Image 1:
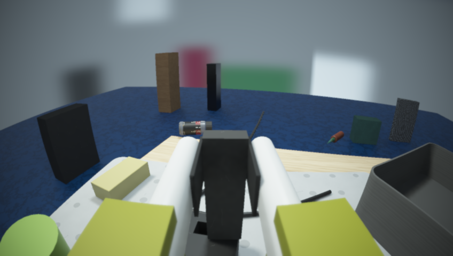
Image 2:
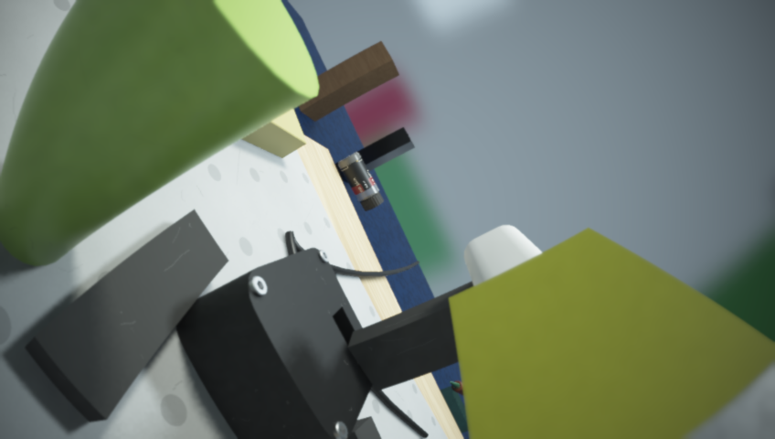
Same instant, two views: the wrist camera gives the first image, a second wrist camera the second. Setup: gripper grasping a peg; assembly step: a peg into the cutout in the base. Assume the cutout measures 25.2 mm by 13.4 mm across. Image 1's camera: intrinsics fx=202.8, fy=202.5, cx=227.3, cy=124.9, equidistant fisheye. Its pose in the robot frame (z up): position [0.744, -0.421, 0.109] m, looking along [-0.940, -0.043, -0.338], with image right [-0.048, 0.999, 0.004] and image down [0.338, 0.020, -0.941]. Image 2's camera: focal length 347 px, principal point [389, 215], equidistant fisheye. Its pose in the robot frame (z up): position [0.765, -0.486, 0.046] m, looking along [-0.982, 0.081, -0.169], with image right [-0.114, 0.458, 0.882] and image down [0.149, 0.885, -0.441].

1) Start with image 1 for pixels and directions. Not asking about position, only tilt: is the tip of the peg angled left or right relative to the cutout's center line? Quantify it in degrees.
Left, 1 degree

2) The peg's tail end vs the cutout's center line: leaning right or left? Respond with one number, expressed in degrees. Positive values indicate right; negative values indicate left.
1

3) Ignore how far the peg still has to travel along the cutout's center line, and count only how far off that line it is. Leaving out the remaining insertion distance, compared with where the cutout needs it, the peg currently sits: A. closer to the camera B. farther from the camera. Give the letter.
A

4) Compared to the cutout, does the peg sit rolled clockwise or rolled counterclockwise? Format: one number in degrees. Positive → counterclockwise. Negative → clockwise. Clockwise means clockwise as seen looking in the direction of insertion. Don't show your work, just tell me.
10

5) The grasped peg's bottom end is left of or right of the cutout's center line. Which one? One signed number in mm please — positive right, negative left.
10

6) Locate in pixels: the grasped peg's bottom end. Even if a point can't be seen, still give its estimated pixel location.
[224, 233]

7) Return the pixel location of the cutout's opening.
[211, 229]

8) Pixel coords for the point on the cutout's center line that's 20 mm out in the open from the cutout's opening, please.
[210, 211]

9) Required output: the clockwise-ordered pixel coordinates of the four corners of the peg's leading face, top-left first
[208, 227], [240, 227], [241, 239], [207, 239]

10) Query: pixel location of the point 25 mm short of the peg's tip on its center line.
[224, 209]

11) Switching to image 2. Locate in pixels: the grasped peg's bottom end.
[365, 361]

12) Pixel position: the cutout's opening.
[351, 337]

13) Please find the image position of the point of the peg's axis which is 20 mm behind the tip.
[409, 345]

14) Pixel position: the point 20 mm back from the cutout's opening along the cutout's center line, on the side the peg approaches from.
[394, 320]

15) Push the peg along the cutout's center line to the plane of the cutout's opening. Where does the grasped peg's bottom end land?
[361, 363]

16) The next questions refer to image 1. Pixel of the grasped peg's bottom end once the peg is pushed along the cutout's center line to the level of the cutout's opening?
[224, 234]
